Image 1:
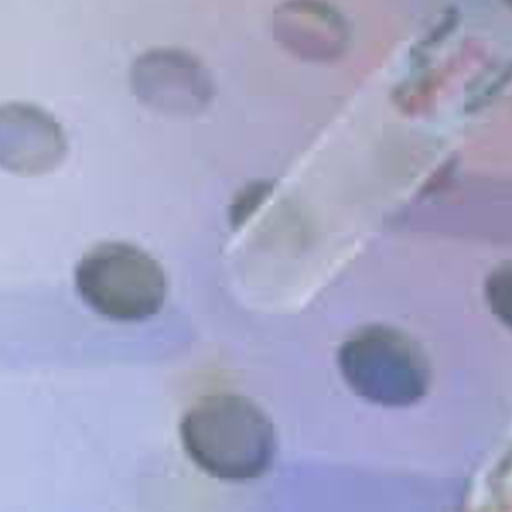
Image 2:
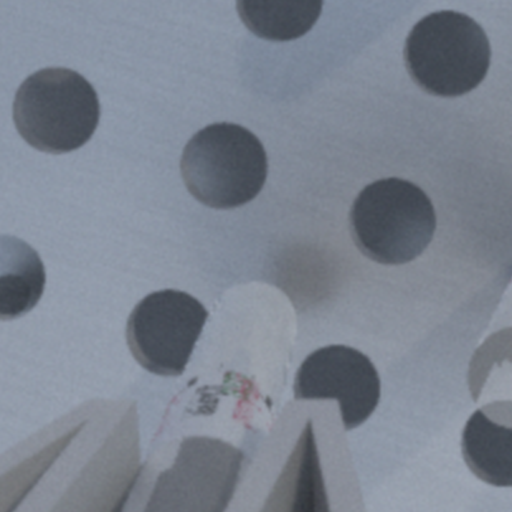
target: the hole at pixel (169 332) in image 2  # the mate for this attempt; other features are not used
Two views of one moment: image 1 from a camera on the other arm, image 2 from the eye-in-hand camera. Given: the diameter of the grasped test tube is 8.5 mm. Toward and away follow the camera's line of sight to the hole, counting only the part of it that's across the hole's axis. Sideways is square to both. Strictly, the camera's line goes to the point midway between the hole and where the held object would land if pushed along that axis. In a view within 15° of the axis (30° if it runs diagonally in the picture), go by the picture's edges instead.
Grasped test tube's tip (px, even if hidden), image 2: (252, 322)
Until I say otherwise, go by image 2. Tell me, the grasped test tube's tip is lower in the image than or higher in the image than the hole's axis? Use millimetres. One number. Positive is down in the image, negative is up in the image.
-4
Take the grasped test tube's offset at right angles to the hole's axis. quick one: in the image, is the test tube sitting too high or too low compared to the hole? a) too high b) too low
a
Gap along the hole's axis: 10 mm
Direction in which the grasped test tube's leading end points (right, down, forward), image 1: [-0.27, 0.56, 0.78]
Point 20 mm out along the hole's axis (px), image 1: (169, 156)
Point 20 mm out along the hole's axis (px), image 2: (101, 387)
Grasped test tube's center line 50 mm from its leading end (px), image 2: (197, 492)
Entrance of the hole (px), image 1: (121, 280)
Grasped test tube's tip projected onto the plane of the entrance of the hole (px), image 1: (236, 335)
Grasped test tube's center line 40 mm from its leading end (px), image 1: (470, 52)
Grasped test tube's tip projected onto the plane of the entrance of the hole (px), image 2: (278, 298)
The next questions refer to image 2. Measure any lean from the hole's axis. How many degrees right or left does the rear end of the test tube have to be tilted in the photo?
11° left.
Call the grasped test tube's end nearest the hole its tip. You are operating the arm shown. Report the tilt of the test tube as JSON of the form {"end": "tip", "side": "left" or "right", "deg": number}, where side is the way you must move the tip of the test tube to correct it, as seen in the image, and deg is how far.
{"end": "tip", "side": "right", "deg": 11}
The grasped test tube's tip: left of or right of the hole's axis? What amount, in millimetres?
Right, 11 mm
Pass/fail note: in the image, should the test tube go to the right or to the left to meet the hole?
To the left
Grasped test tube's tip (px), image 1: (263, 275)
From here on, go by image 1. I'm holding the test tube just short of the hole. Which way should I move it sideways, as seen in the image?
Left.
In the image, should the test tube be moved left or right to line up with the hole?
Left
